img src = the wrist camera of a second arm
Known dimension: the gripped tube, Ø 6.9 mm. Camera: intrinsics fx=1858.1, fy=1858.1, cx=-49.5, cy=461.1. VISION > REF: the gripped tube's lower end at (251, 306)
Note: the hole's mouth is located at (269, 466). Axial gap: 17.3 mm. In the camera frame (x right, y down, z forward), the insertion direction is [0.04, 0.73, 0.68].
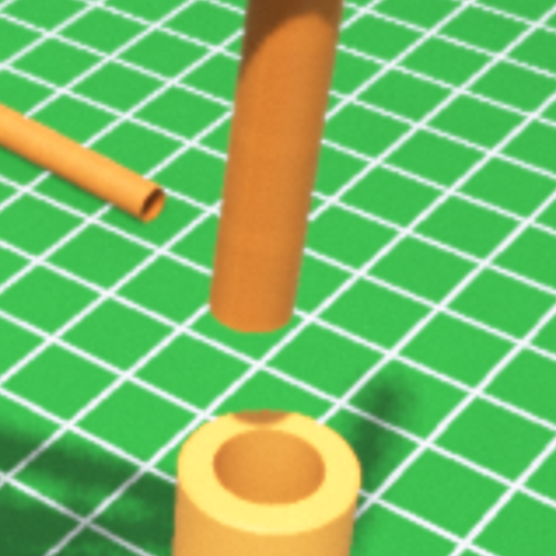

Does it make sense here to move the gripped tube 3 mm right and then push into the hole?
No. Tilt the gripped tube's tail end 3° left, pivoting on its leading end. Then make that move, and guide it straight in.
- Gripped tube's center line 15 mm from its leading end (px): (273, 149)
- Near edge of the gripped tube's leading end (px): (248, 332)
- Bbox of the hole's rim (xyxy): [212, 428, 325, 506]
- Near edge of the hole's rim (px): (265, 505)
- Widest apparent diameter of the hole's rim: 114 px
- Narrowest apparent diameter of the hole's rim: 76 px
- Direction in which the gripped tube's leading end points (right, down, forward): [-0.01, 0.73, 0.68]
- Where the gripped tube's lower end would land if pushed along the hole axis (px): (237, 461)
